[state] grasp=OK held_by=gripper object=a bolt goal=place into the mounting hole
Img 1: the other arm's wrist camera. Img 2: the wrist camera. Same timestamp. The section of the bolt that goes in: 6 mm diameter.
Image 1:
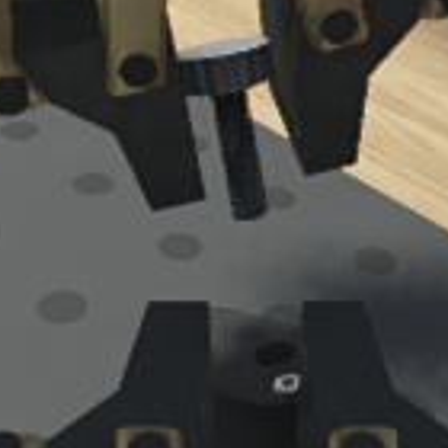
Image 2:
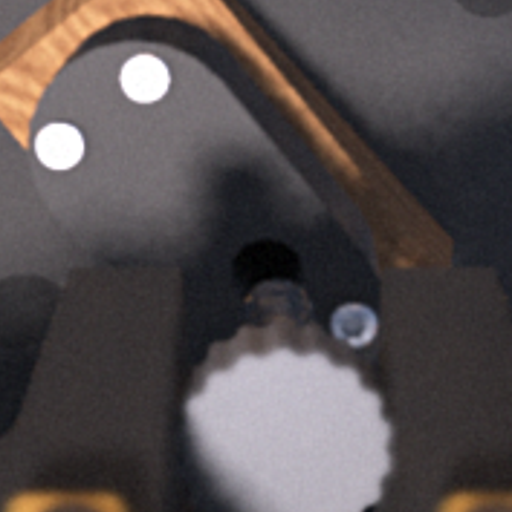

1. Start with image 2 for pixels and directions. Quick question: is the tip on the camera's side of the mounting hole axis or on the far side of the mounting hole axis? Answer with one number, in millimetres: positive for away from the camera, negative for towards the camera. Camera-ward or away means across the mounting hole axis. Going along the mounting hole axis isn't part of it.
-4
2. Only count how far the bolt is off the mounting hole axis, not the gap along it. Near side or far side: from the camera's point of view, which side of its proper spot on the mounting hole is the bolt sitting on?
Near side
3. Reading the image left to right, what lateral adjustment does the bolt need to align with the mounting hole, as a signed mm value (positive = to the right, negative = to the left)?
-1 mm
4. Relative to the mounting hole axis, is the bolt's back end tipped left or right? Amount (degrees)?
Right, 1 deg
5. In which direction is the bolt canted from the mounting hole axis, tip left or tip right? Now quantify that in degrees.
Left, 1 deg
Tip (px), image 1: x=250, y=214
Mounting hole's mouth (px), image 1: x=274, y=353
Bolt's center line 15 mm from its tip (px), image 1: x=234, y=121
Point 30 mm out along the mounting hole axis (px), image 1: x=238, y=178
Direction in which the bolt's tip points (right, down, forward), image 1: [0.17, 0.92, 0.36]
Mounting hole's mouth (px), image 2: x=266, y=274
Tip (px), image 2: x=277, y=313
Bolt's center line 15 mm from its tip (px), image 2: x=281, y=384
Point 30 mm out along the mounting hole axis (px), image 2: x=262, y=397
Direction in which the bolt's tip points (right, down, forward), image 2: [-0.02, -0.23, 0.97]
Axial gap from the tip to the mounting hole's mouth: 22 mm
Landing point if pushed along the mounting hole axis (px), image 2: x=278, y=232
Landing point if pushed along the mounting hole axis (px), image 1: x=276, y=339
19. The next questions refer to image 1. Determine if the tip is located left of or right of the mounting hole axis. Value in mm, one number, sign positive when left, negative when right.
-1
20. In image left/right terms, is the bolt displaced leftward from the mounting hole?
No
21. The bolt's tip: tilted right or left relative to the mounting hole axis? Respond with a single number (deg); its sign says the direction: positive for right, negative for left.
-1
